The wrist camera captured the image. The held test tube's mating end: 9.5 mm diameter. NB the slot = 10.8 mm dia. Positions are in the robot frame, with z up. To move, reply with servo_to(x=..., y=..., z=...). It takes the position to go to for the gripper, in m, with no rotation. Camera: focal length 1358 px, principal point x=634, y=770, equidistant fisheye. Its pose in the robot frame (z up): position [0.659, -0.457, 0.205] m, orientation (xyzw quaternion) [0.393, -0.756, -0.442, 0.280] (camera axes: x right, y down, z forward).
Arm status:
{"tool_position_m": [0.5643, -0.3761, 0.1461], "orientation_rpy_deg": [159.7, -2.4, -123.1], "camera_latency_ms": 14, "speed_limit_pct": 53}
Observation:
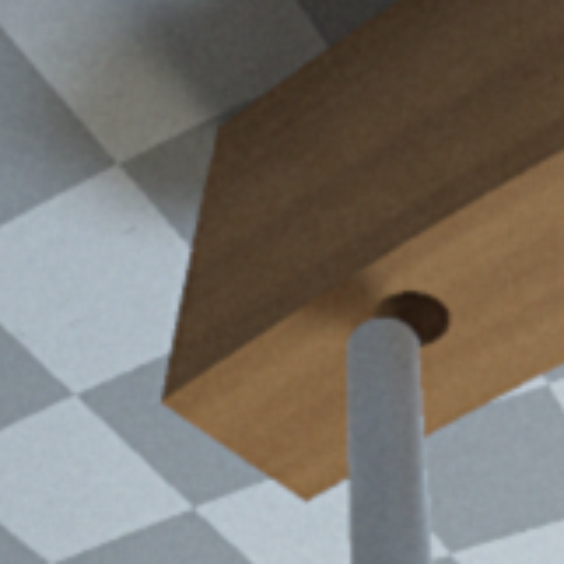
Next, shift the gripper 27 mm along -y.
servo_to(x=0.5643, y=-0.4031, z=0.1461)
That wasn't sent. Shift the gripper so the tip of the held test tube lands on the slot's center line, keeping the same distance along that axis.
servo_to(x=0.5600, y=-0.3772, z=0.1461)
